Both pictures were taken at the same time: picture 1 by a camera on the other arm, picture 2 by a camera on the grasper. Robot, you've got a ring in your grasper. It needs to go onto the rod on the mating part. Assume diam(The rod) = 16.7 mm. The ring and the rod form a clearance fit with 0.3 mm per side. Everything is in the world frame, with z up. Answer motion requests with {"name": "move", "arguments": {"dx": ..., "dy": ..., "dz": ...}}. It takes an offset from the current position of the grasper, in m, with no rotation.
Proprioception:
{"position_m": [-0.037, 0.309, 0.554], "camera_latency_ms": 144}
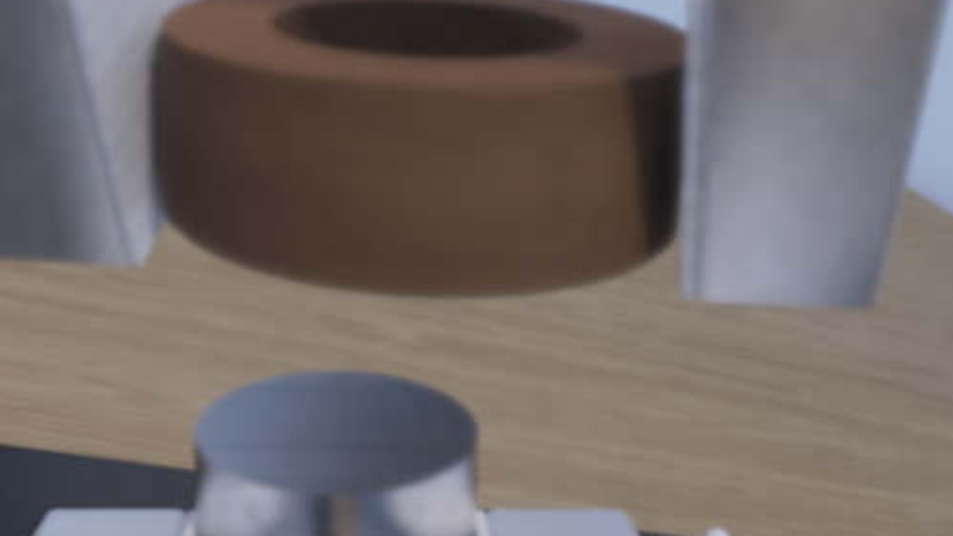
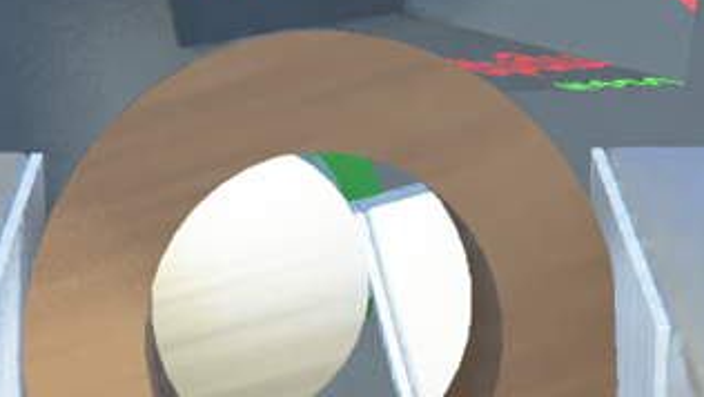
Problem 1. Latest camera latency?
144 ms

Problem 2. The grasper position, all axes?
[-0.037, 0.309, 0.554]
